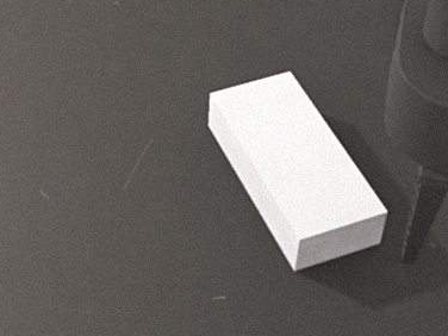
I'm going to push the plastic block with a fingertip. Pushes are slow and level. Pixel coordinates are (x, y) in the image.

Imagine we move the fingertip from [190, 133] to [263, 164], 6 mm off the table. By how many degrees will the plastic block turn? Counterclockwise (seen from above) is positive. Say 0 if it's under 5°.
-19
